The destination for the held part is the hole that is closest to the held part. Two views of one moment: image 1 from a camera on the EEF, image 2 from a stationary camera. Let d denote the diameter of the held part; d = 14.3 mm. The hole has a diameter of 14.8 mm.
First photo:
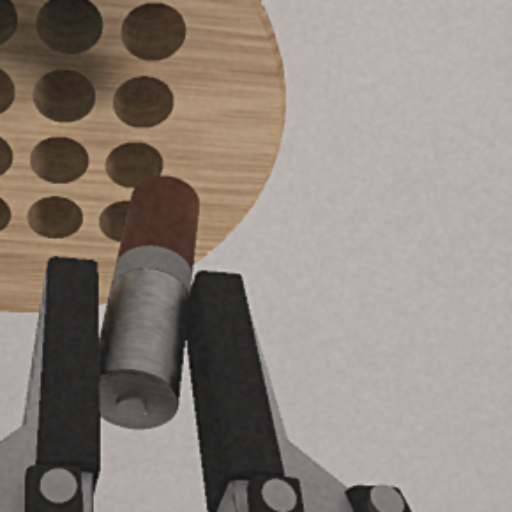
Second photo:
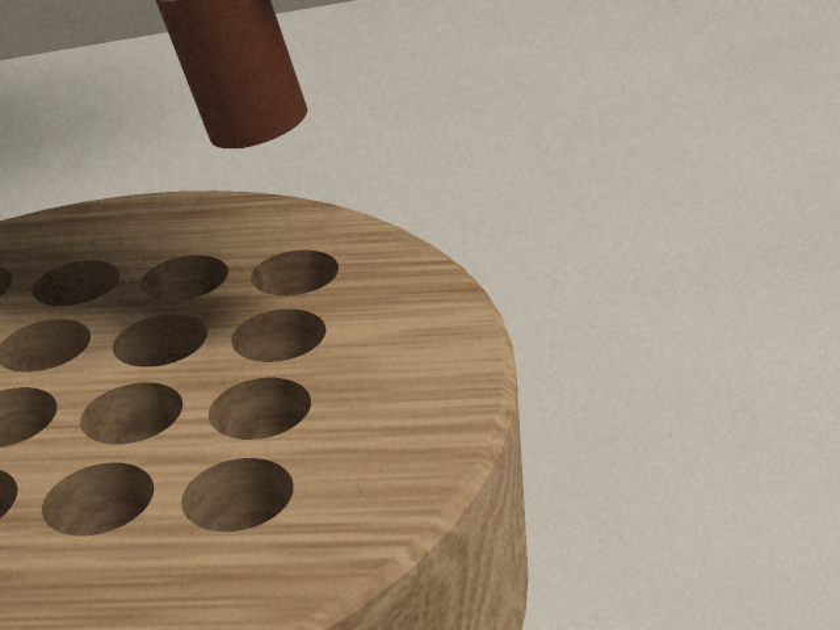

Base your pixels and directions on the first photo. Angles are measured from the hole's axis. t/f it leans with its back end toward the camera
true
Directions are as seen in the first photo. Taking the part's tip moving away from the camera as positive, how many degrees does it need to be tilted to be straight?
-2.5°
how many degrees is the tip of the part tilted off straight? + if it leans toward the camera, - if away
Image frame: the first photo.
-2.5°
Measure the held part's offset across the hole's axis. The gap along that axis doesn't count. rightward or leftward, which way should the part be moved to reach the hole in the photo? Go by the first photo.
leftward
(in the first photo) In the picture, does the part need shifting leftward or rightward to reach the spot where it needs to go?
It needs shifting leftward.
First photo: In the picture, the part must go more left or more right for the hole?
More left
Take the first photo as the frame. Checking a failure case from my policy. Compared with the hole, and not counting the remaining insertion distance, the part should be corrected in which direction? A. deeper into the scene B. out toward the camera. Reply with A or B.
B
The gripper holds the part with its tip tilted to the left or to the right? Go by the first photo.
The tip is tilted to the right.
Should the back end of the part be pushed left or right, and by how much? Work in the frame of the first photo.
Right, 10.0°
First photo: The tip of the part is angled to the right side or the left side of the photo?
It is angled to the right side.
